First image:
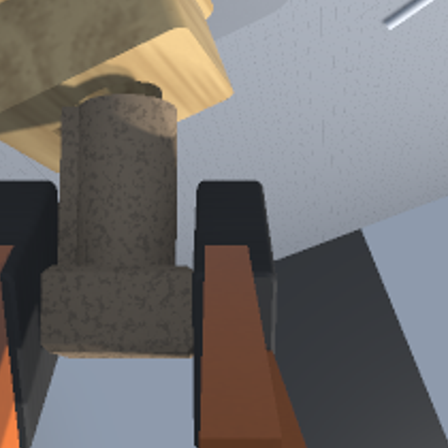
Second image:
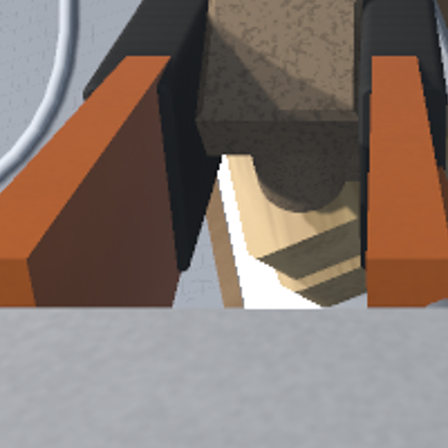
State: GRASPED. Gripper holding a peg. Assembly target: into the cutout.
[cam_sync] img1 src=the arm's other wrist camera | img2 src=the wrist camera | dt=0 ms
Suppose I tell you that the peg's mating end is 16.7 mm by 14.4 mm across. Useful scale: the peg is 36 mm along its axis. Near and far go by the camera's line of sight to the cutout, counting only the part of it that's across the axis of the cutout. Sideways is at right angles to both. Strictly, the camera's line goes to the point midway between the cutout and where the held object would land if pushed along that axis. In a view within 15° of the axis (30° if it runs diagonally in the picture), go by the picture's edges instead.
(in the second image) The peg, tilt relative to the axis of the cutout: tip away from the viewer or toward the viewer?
away

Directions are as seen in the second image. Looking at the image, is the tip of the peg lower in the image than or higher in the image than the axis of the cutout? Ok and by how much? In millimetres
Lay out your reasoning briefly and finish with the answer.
Tip at (302, 170), cutout at (320, 145)
Gap along the axis ≈ 3.5 mm
Pushed straight in, it lands at (311, 177)
Its miss has a component of 31.2 px toward the bottom of the picture
Scale that way ≈ 6.16 px/mm
Offset = 31.2 / 6.16 = 5.1 mm
So: 5.1 mm lower

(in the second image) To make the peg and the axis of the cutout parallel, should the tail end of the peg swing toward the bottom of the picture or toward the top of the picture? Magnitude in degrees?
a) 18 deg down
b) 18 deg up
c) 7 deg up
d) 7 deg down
a

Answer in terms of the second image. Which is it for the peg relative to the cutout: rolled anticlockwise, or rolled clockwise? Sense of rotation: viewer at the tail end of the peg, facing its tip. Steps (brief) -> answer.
Across its tip, its midline runs from (249, 170) to (354, 170)
Matched to the cutout, that would run from (250, 183) to (353, 158)
So it's rolled about 15° clockwise
So: clockwise
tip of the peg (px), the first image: (128, 110)
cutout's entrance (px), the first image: (114, 108)
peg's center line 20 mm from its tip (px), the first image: (126, 244)
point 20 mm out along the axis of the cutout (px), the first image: (156, 226)
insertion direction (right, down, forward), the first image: [-0.33, -0.92, 0.23]
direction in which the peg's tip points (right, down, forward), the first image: [0.00, -0.99, 0.14]
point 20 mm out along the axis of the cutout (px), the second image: (267, 98)
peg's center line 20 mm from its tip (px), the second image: (292, 109)
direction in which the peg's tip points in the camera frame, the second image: [0.00, 0.51, 0.86]
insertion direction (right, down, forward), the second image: [0.33, 0.39, 0.86]
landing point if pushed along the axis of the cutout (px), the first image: (121, 90)

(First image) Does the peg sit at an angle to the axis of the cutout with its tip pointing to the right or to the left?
right

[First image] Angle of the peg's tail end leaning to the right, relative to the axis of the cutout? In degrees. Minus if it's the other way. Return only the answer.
-20
